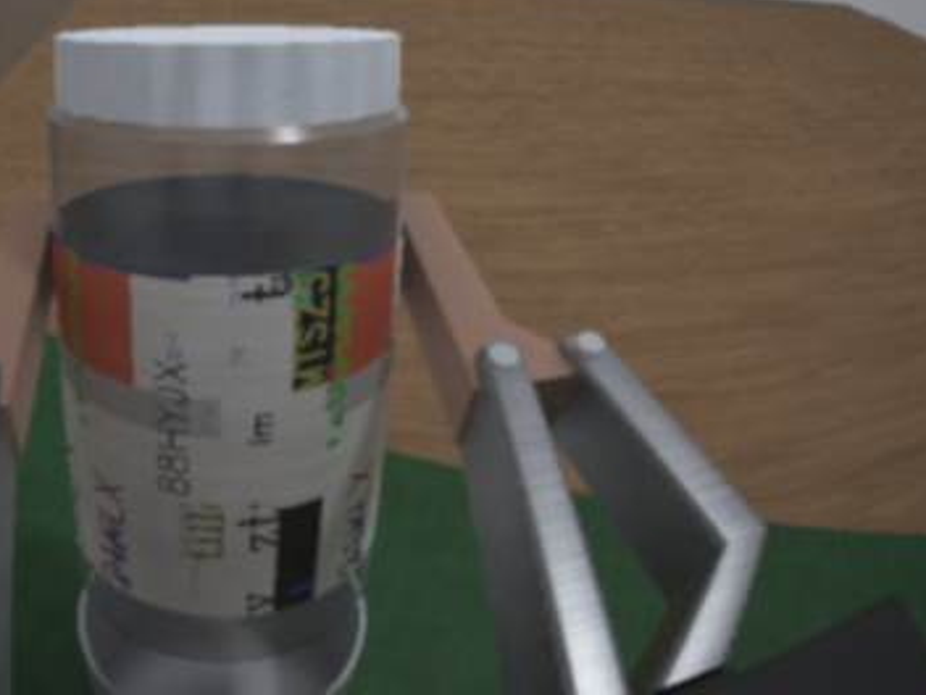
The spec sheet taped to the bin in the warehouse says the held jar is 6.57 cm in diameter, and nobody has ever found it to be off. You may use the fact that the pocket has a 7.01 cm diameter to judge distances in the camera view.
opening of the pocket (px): (222, 610)
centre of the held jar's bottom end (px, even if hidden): (224, 565)
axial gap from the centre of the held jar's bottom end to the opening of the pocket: 23.0 mm
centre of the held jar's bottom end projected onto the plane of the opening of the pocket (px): (222, 610)
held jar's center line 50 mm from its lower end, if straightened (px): (230, 427)
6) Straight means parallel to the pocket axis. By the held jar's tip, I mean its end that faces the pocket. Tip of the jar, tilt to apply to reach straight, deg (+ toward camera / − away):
-14.2°
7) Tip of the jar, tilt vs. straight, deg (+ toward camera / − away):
14.2°
